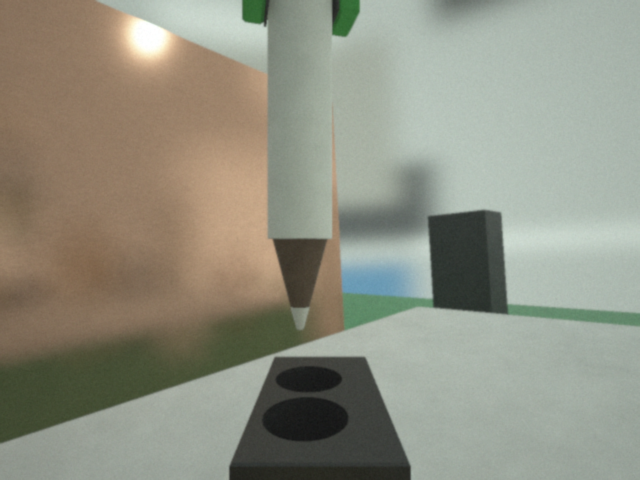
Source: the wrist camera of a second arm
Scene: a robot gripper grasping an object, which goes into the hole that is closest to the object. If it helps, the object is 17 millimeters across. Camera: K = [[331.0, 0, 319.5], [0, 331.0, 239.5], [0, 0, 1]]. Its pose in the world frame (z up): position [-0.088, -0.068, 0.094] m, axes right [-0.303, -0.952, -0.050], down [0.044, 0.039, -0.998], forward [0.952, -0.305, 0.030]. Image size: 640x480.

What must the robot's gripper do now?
Shift the object 4.7 mm further from the camera. Then slide it straight in.
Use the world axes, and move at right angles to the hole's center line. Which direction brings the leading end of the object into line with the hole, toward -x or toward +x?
+x
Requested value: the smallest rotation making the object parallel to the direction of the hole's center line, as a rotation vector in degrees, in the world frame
[0, 0, 0]
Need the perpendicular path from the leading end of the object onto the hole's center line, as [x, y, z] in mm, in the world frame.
[4.2, -2.7, 0.0]
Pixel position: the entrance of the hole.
[305, 416]
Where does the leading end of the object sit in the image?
[300, 328]
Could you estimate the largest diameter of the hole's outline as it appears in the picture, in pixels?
87
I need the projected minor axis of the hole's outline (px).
44
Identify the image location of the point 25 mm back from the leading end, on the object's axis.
[300, 234]
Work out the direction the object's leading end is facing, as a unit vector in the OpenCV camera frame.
[0.00, 1.00, -0.01]
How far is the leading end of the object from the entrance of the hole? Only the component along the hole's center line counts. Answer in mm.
25.3 mm
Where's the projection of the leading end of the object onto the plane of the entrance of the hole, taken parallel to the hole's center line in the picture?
[300, 425]
